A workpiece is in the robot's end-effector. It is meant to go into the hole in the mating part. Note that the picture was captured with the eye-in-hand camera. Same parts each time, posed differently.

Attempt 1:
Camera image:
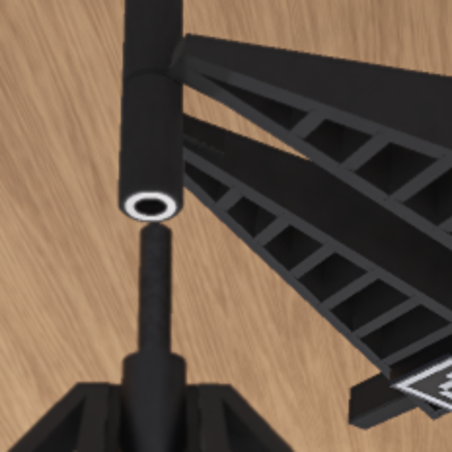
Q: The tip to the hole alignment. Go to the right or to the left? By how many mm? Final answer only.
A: left, 0.7 mm
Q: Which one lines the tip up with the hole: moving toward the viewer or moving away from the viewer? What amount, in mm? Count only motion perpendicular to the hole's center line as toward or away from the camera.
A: away, 7.8 mm
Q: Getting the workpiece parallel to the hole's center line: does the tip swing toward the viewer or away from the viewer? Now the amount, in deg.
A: 0.0°

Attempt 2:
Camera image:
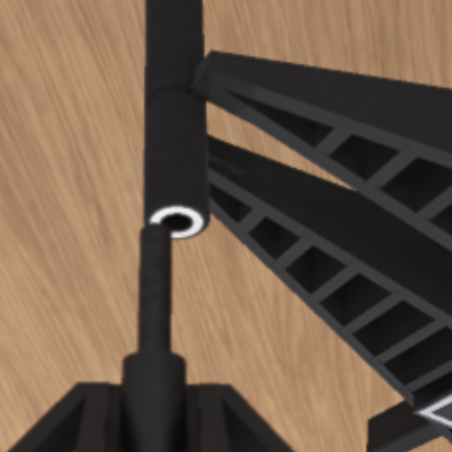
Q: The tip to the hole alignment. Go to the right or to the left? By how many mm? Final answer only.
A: right, 2.6 mm
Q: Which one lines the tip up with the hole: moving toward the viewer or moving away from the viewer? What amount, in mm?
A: away, 6.6 mm
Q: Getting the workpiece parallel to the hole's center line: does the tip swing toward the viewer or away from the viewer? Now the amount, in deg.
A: away, 3.2°

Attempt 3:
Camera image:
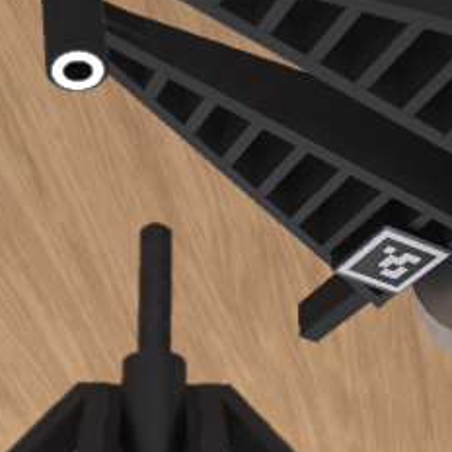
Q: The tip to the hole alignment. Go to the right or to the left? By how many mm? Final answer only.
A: left, 8.0 mm
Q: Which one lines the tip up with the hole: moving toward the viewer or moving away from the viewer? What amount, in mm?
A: away, 1.9 mm
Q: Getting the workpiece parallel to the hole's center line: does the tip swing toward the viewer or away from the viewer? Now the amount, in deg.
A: away, 2.4°

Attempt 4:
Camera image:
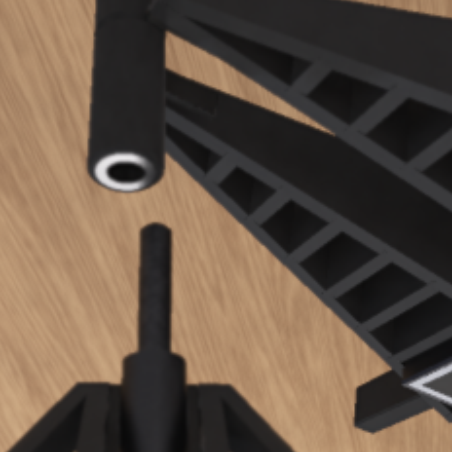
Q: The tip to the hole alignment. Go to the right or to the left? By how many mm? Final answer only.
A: left, 3.7 mm
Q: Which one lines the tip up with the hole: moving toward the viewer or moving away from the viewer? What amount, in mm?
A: toward, 9.3 mm
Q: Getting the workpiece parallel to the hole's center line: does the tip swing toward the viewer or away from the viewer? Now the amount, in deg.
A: 0.0°

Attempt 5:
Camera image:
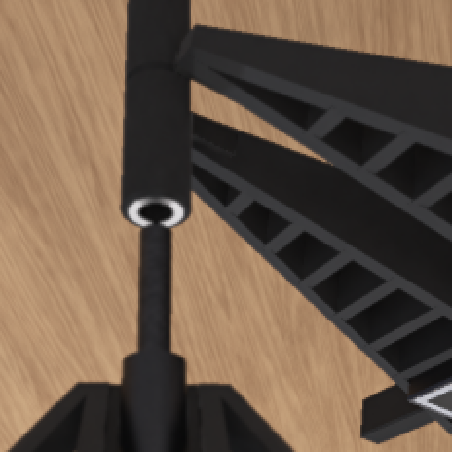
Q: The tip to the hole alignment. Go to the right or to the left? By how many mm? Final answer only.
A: 0.0 mm
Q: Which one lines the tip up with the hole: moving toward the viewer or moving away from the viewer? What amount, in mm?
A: 0.0 mm
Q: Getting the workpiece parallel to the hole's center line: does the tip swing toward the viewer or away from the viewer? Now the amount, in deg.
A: 0.0°

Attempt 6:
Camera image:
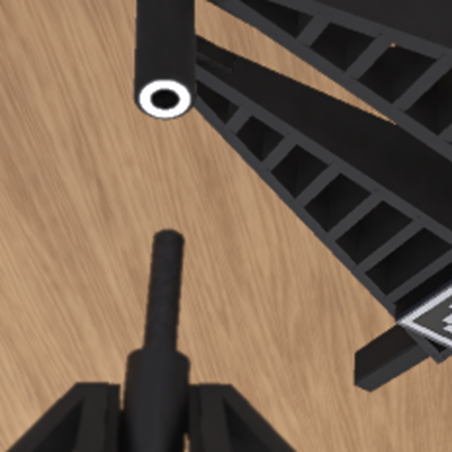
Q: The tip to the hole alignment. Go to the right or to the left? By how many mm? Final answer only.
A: left, 0.7 mm
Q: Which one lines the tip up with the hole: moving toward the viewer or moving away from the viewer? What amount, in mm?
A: away, 2.2 mm
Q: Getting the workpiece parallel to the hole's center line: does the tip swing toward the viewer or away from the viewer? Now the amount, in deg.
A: toward, 0.1°

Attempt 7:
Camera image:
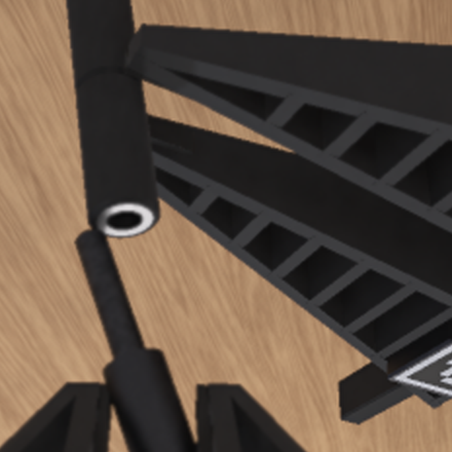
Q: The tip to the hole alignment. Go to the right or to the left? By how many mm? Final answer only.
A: right, 4.5 mm
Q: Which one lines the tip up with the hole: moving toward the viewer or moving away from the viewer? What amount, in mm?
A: toward, 1.8 mm
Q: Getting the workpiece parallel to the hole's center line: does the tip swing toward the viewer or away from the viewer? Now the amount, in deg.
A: away, 0.2°

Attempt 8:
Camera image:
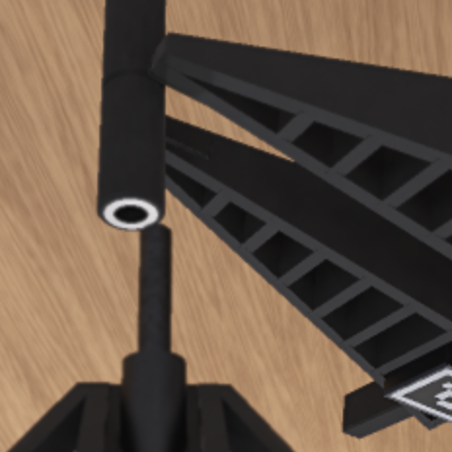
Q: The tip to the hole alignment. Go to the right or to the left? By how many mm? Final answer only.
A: left, 3.1 mm
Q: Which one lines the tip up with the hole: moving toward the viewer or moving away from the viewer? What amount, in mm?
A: away, 3.6 mm
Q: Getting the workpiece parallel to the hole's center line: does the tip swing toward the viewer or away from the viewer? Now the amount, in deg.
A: toward, 0.1°
